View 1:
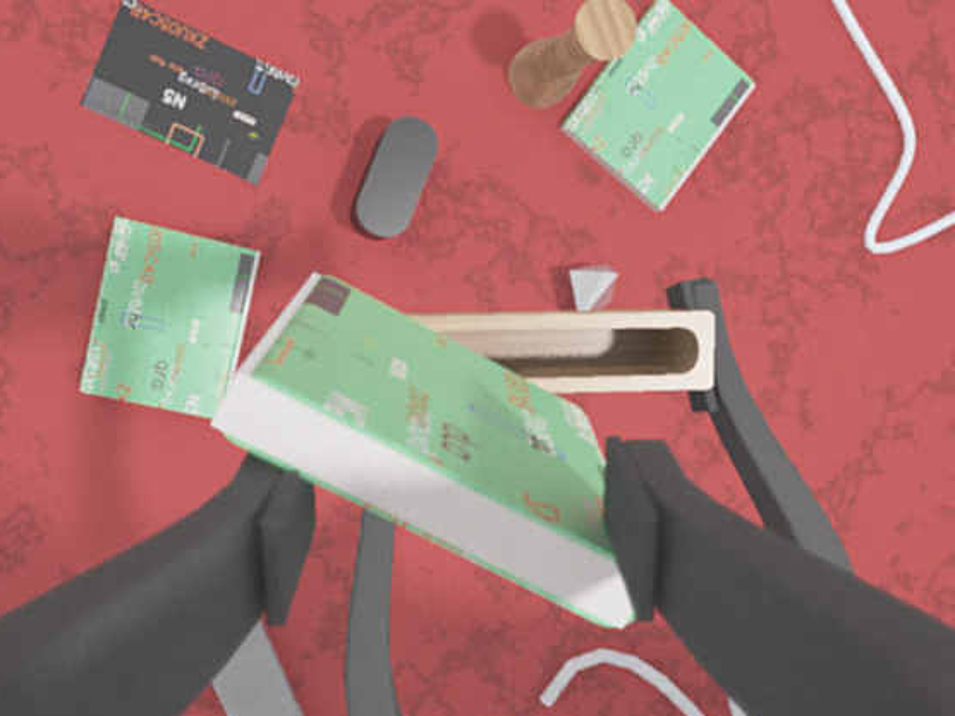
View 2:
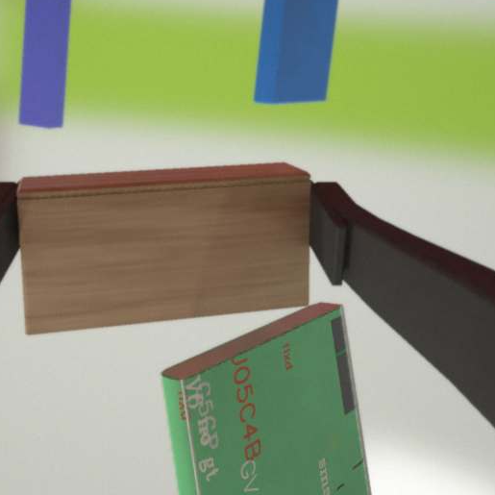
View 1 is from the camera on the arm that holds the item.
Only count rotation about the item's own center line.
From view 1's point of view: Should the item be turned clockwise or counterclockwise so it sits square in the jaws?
Counterclockwise
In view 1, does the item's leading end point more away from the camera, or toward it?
Away
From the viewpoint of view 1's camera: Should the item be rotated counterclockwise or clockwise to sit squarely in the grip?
Counterclockwise
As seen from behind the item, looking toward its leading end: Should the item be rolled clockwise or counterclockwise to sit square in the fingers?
Counterclockwise
